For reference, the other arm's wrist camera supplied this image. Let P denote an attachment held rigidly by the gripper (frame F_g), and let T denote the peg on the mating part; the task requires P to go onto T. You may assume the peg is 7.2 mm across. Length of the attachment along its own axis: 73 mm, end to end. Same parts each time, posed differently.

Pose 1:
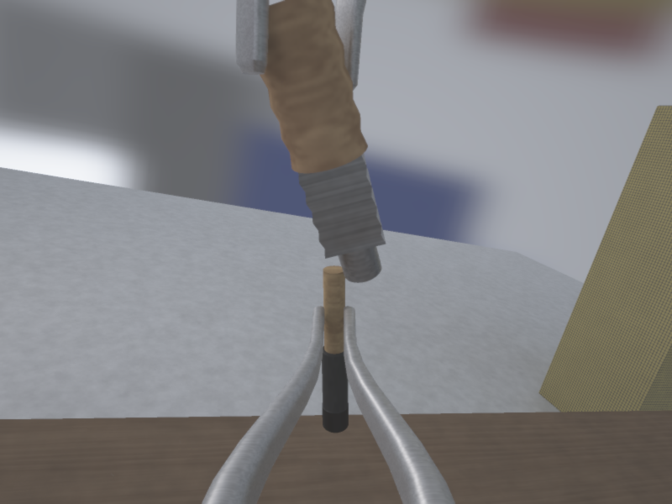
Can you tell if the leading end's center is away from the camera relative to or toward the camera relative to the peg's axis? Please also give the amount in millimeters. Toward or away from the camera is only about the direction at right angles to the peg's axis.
toward, 8.5 mm
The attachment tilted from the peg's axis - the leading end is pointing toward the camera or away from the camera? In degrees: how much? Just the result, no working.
away, 14°
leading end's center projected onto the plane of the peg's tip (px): (363, 279)

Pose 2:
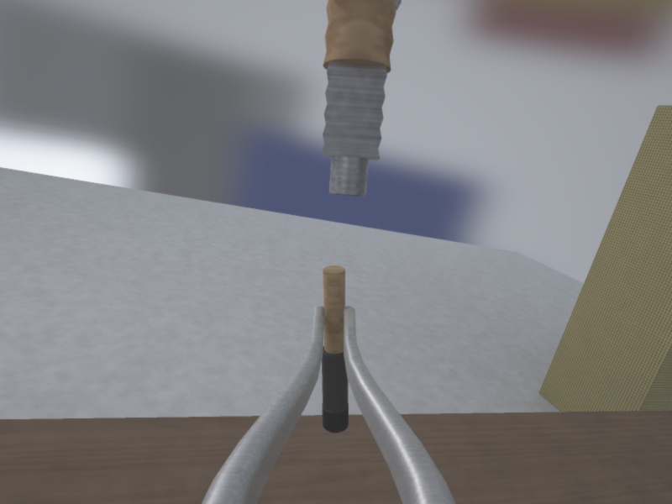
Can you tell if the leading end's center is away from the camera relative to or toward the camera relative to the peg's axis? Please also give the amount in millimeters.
away, 3.7 mm
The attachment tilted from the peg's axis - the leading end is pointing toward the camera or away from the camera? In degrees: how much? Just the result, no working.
toward, 8°
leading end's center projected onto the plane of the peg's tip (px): (347, 265)

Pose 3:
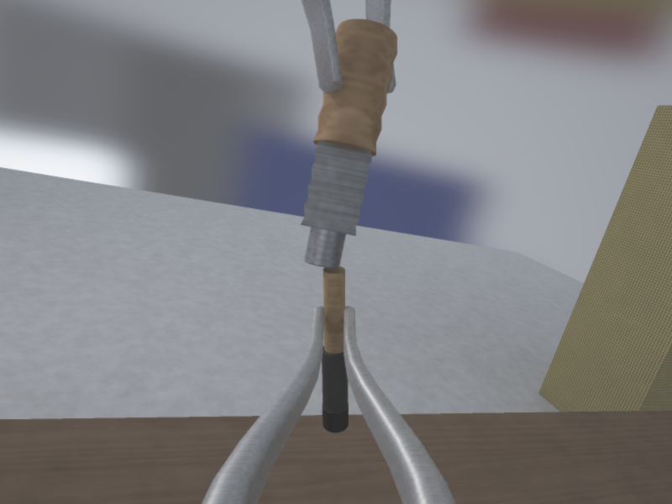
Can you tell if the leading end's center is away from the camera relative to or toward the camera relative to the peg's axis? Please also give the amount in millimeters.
toward, 0.6 mm
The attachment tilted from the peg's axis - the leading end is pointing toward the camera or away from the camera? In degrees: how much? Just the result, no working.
toward, 14°
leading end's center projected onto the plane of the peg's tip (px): (321, 270)
